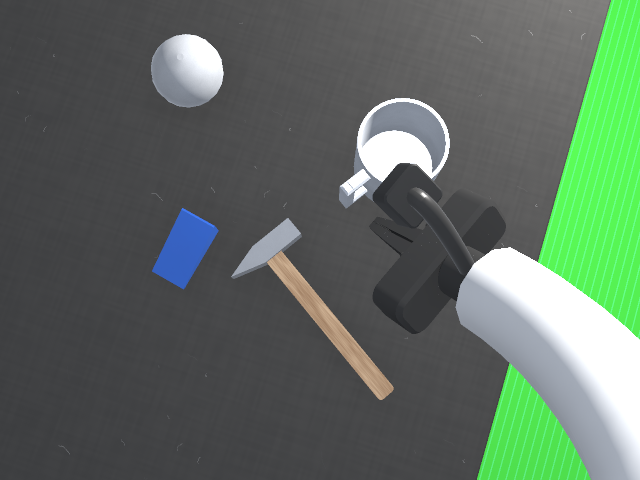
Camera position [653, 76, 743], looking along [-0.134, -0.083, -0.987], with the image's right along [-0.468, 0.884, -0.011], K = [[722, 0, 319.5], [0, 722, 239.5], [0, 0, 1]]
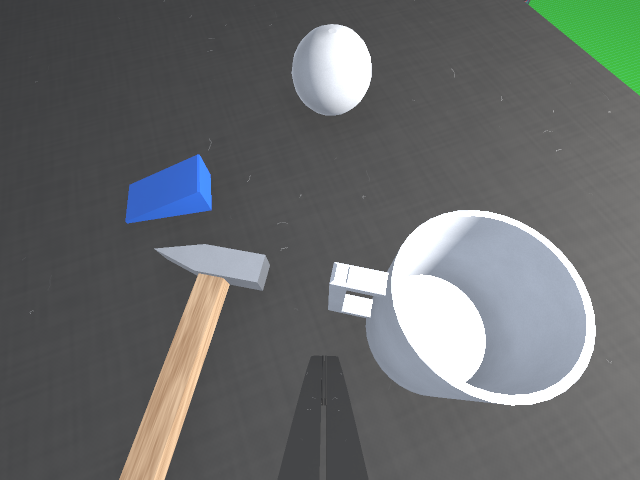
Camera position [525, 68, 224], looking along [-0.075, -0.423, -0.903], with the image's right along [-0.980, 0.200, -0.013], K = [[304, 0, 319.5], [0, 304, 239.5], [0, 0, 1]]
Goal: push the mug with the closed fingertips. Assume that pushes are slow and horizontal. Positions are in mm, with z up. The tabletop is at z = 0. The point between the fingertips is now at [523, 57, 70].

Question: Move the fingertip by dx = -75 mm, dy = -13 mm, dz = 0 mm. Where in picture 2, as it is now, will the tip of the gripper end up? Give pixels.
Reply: [463, 300]

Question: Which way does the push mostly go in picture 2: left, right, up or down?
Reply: right

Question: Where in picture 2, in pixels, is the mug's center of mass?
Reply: [435, 316]

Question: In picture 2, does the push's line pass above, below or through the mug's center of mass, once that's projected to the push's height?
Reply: Through it

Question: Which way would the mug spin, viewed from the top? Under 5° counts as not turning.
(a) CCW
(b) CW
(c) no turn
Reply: c
